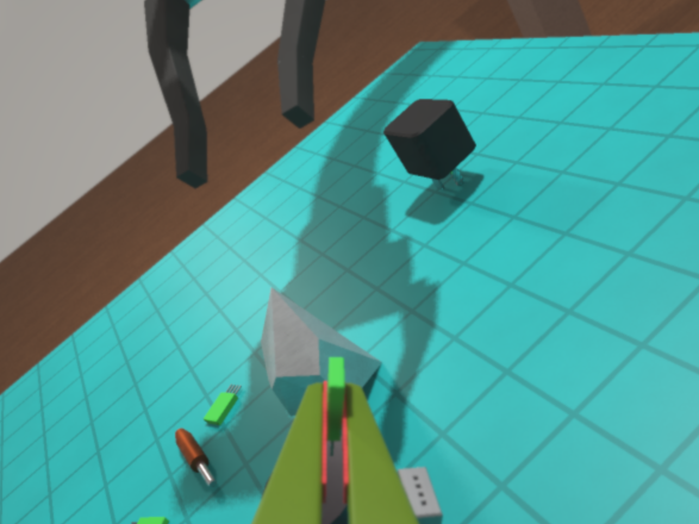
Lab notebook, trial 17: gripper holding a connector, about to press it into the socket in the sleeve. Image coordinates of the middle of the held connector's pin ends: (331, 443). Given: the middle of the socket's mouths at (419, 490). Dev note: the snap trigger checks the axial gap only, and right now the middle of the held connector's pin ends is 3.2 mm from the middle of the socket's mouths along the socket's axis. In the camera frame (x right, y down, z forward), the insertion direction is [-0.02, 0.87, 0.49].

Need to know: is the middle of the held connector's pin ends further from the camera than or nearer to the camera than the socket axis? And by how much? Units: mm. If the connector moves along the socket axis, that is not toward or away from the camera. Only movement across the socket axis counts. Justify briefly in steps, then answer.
Tip at (331, 443), socket at (419, 490)
Gap along the axis ≈ 3.2 mm
Pushed straight in, it lands at (331, 453)
Its miss has a component of 26.8 px further from the camera
Scale that way ≈ 3.06 px/mm
Offset = 26.8 / 3.06 = 8.8 mm
Answer: Further, 8.8 mm
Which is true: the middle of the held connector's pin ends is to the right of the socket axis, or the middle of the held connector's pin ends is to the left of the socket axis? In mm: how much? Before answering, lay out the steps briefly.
Tip at (331, 443), socket at (419, 490)
Gap along the axis ≈ 3.2 mm
Pushed straight in, it lands at (331, 453)
Its miss has a component of 91.4 px to the left
Scale that way ≈ 4.09 px/mm
Offset = 91.4 / 4.09 = 22.3 mm
Answer: Left, 22.3 mm
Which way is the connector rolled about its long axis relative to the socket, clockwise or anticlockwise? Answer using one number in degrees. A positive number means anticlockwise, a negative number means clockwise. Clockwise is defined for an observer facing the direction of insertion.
-8
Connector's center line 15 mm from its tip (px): (335, 397)
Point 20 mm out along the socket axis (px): (428, 426)
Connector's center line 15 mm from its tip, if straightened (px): (333, 397)
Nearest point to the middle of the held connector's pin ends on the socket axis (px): (421, 480)
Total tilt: 2°
